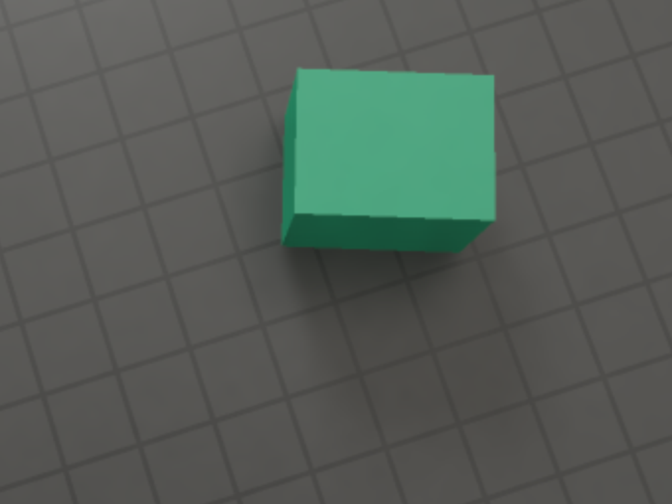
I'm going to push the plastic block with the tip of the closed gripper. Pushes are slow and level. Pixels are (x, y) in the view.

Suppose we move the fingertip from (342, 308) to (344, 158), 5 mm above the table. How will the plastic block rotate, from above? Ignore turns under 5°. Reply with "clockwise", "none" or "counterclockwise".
clockwise

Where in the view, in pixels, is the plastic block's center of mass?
(382, 165)
